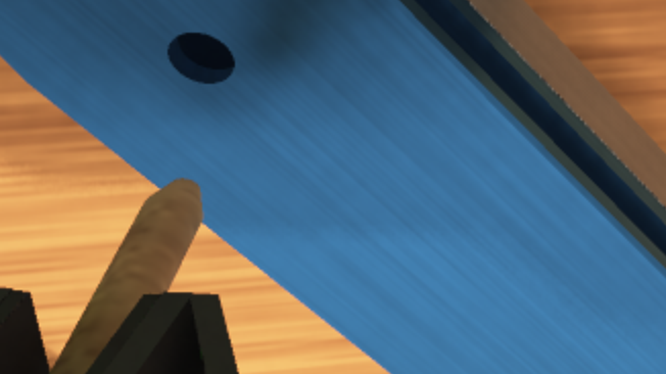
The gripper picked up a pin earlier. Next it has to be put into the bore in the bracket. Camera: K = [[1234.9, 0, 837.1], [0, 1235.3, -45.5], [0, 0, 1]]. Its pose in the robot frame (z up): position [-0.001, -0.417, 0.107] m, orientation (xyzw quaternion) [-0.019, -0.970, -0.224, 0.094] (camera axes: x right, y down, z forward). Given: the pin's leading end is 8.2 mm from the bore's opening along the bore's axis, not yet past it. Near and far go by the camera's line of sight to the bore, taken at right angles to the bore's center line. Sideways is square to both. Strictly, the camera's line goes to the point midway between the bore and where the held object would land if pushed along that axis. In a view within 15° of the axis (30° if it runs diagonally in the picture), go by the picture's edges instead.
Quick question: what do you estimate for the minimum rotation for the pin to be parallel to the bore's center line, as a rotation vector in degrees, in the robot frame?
[1, 3, 0]
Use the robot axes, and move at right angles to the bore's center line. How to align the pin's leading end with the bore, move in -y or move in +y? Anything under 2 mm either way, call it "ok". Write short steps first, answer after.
Move right ≈ -4.4 mm, along [-0.79, 0.60, 0.07]
Move away from the camera ≈ -5.3 mm, along [0.59, 0.79, -0.18]
y: -4.4 × 0.6 + -5.3 × 0.79 = -6.8 mm
Answer: -y
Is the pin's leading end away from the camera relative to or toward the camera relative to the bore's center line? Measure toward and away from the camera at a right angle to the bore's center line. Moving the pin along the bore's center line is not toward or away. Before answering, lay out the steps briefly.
Leading end at [185, 188], bore at [201, 58]
Gap along the axis ≈ 8.2 mm
Pushed straight in, it lands at [225, 122]
Its miss has a component of 47.1 px away from the camera
Scale that way ≈ 8.96 px/mm
Offset = 47.1 / 8.96 = 5.3 mm
Answer: Away
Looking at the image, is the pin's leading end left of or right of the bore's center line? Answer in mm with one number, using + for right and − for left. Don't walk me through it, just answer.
+4.4
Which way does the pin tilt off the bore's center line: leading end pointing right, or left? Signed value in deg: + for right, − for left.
-3
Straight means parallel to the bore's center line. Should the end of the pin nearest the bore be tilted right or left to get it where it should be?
right
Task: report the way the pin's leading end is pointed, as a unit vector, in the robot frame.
[-0.12, -0.13, -0.99]
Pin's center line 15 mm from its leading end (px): [106, 340]
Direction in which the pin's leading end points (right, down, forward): [-0.07, -0.55, 0.83]
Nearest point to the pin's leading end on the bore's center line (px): [157, 122]
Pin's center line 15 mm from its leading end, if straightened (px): [94, 337]
